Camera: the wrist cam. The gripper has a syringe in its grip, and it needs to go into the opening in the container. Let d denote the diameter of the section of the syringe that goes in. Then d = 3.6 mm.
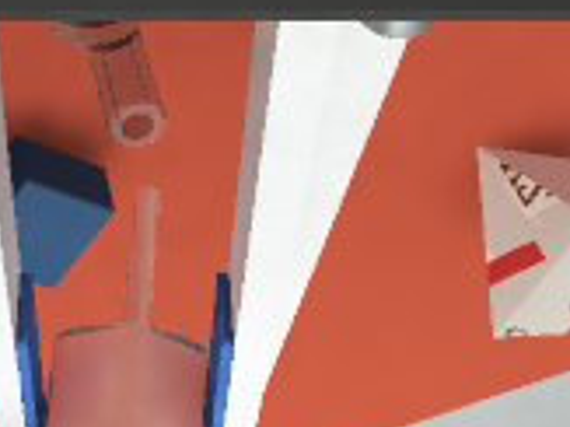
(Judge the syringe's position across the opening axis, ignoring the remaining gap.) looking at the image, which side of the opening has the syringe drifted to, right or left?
left
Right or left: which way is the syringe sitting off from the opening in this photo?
left
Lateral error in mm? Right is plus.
-0.9 mm
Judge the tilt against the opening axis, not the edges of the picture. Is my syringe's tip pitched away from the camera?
No.
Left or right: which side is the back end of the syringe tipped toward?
Left
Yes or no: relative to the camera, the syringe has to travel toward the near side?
Yes
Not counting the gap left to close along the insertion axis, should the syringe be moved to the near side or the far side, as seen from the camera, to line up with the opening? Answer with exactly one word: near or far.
near
